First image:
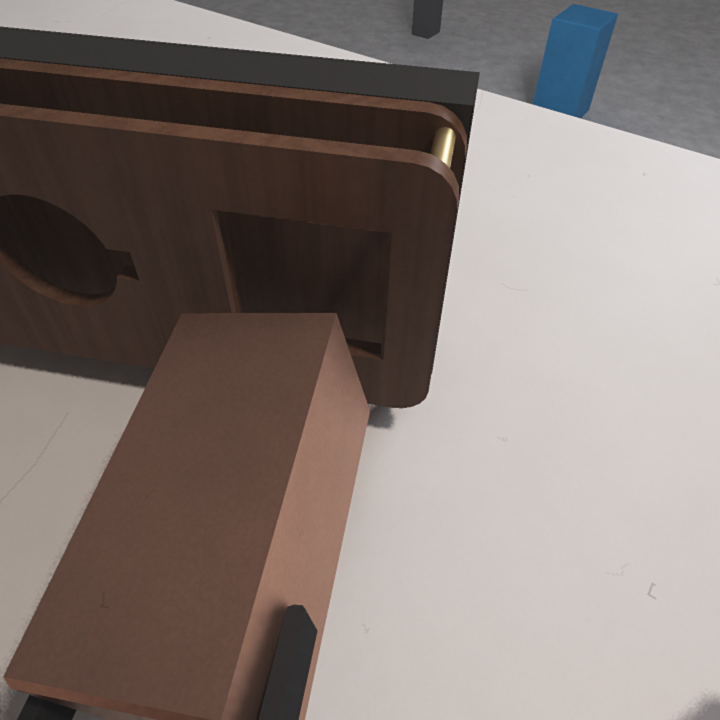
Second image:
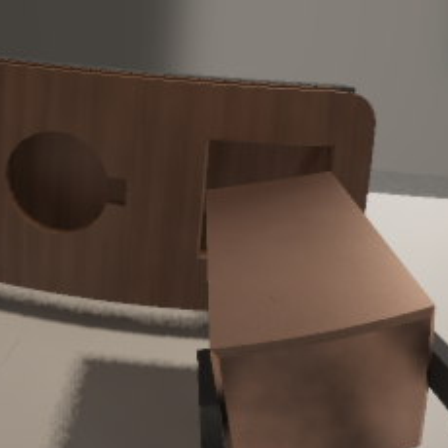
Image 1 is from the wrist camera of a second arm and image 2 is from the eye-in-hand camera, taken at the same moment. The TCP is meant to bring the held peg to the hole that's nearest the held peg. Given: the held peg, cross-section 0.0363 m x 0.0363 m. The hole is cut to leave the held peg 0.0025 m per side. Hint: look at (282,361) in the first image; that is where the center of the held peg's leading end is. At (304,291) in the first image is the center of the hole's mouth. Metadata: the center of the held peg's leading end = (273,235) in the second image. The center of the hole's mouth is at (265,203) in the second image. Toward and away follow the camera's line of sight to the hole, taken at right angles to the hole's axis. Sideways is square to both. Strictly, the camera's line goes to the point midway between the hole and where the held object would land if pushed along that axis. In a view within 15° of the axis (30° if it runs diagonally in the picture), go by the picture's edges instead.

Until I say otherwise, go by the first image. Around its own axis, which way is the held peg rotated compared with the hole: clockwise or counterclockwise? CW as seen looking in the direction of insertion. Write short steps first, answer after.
Across its tip, its midline runs from (219,360) to (350,362)
Matched to the hole, that would run from (215,351) to (352,372)
So it's rolled about 12° counterclockwise
Answer: counterclockwise
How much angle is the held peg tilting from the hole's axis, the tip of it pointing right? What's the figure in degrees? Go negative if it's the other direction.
-2
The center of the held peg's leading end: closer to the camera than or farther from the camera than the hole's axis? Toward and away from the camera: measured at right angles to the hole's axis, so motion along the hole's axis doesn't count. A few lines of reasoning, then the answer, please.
The first image: tip at (282,361), hole at (304,291)
The second image: tip at (273,235), hole at (265,203)
Let g be the gap along the axis, d the offset away from the first image's camera, and s the offset to the right in the first image
s ≈ 1.2 mm
In the first image it looks 17.4 mm out along the axis: 0.7 g + 0.72 d = 17.4
In the second image it looks -1.5 mm across the axis (right is positive): -0.72 d + 0.7 s = -1.5
Solving: g = 21.5 mm, d = 3.2 mm
Answer: farther
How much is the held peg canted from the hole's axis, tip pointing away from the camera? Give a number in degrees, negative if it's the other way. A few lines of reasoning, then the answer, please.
If it were straight, the held peg would be seen about 51° from end-on
It's seen about 56° from end-on
Its back end leans 56 - 51 = 5° farther from the camera, so its tip points closer to the camera
Answer: -5
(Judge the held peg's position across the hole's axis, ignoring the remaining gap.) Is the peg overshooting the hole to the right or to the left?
right
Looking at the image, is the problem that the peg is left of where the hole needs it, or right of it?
It's right of it.
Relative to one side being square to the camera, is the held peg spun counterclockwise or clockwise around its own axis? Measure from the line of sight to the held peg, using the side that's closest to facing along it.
counterclockwise
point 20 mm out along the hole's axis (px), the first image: (283,346)
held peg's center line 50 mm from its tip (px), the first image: (213,568)
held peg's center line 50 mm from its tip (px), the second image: (304,331)
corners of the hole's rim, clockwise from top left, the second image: (209,140), (332,146), (317,260), (199,255)
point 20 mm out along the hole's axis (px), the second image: (273,222)
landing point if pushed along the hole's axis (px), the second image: (265,213)
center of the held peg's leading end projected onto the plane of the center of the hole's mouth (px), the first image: (305,301)
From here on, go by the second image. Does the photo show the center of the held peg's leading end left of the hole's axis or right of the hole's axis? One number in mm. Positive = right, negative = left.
-1.5
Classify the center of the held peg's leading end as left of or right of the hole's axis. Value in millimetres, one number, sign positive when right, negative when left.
-1.5
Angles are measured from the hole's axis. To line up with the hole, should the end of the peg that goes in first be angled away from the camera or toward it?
away
